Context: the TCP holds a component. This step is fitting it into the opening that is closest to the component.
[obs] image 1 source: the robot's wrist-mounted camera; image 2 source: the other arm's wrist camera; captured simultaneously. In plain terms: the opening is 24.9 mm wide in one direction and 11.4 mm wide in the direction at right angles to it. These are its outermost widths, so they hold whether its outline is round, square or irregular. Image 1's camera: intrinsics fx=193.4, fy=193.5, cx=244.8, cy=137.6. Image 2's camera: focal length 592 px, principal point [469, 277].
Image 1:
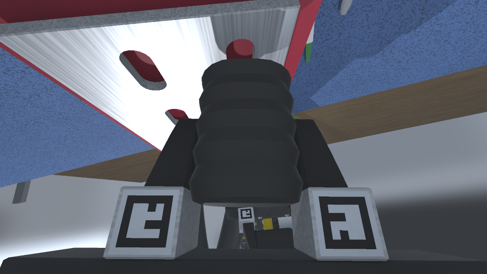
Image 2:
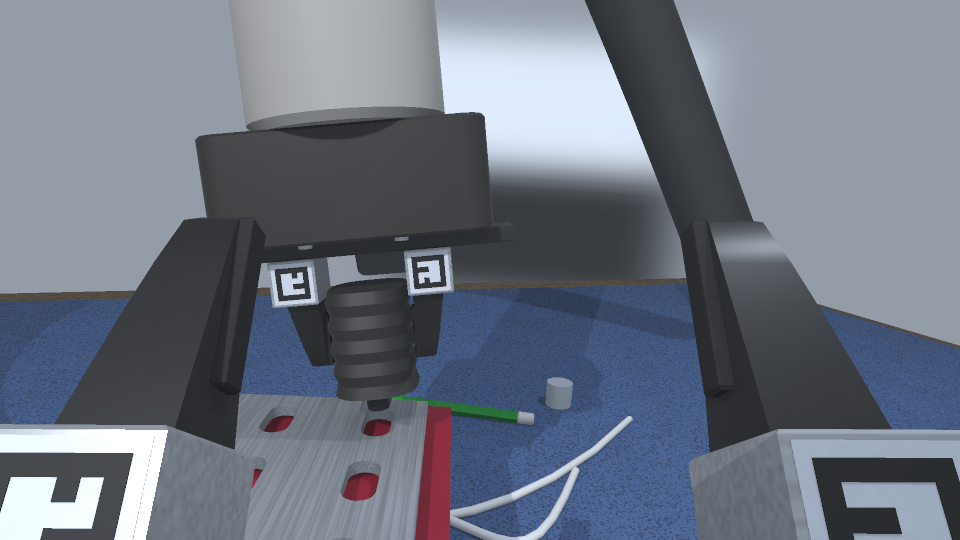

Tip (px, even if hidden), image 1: [246, 79]
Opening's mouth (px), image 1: [240, 63]
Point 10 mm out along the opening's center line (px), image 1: [244, 82]
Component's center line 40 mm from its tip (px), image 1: [245, 177]
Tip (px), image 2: [381, 401]
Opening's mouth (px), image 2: [377, 421]
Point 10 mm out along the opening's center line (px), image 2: [378, 398]
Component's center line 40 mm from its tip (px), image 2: [370, 304]
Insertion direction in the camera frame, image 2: [-0.06, 0.98, 0.21]
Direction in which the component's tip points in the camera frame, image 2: [0.09, 0.99, 0.15]
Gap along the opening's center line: 8.7 mm
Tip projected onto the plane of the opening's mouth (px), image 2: [380, 421]
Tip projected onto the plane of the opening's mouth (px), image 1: [243, 62]

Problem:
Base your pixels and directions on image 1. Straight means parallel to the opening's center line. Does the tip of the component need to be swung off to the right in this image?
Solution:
No.

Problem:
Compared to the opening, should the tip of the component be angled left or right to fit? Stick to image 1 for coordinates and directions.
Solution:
Left.

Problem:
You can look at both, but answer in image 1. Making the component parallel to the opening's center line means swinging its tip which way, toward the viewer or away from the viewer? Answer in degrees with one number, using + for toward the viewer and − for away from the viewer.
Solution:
+5

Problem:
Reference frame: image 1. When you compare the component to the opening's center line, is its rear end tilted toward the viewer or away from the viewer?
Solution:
Toward

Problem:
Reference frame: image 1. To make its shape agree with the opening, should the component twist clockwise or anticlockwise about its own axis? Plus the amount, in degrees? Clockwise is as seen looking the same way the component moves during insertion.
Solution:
0 degrees

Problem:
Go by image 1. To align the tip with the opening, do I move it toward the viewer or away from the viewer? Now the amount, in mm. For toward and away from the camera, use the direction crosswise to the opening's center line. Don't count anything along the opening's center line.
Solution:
Away, 0.3 mm

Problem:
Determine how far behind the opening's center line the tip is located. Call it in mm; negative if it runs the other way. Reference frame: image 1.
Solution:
-0.3

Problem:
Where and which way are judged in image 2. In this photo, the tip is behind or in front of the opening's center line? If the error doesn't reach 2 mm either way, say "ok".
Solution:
ok
